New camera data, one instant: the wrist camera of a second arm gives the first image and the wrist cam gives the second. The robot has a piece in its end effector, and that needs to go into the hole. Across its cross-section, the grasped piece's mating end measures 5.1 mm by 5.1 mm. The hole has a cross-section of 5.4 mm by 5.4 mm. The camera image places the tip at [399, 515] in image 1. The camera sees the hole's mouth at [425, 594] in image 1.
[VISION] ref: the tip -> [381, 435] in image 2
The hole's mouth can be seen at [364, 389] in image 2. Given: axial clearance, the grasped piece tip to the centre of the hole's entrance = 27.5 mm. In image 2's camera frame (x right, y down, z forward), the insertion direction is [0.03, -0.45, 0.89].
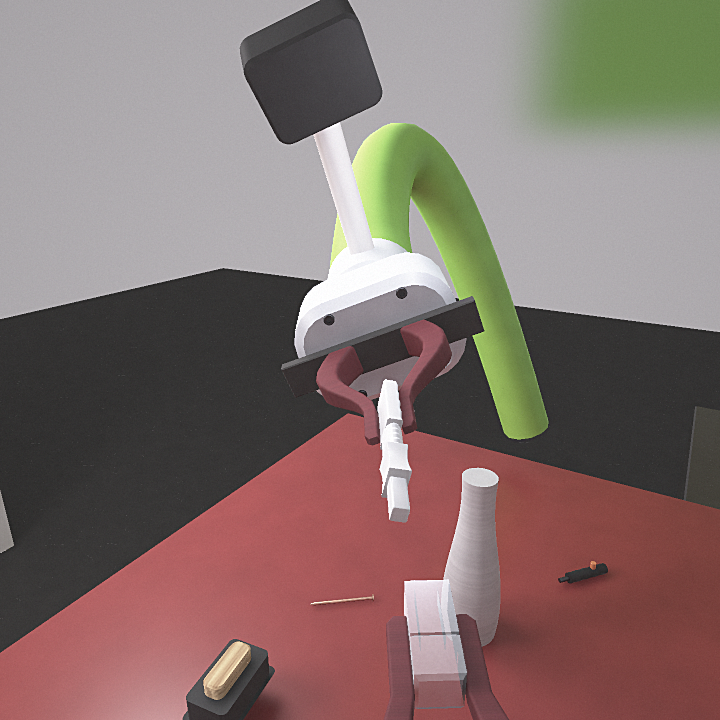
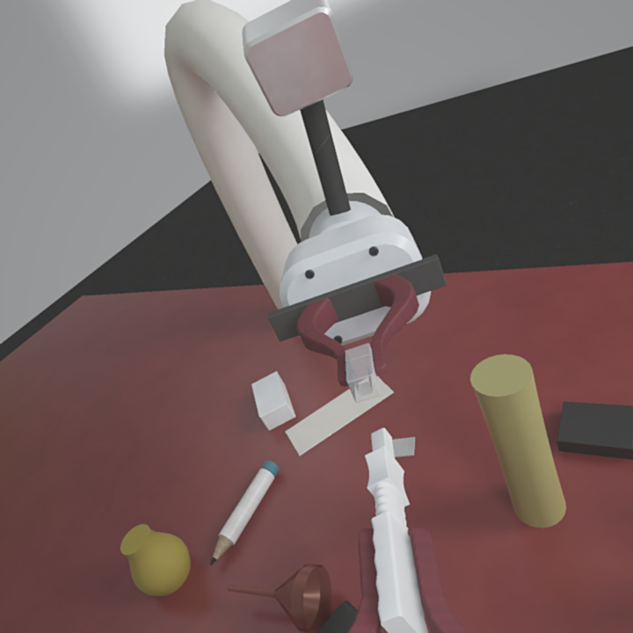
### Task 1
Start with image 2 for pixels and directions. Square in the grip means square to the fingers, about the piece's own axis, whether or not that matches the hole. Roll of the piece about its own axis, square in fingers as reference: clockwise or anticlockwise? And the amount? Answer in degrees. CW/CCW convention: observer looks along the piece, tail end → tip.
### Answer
anticlockwise, 32°
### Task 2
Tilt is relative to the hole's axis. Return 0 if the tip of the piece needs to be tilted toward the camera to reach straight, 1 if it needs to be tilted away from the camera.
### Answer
0
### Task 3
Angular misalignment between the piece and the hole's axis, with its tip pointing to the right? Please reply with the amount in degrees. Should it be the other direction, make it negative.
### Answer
0
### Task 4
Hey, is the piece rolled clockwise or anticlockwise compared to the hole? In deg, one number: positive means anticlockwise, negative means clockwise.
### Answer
12
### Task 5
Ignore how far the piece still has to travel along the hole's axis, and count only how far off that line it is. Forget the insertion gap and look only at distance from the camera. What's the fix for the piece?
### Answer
Move it away from the camera.
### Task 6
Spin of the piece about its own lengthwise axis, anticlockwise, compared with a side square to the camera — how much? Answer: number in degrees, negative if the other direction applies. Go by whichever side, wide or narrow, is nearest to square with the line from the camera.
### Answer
25
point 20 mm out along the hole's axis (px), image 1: [417, 533]
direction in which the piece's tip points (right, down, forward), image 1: [0.01, 0.47, -0.88]
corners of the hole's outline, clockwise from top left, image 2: [355, 385], [368, 381], [373, 392], [359, 396]
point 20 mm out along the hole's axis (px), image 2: [367, 423]
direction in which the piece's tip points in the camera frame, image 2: [0.04, -0.42, 0.91]
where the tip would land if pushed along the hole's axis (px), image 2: [374, 386]
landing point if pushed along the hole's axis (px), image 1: [408, 596]
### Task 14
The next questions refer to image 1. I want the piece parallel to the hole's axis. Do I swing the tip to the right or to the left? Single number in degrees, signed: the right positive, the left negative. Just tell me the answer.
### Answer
0
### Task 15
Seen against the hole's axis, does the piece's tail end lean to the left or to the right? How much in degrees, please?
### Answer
0°
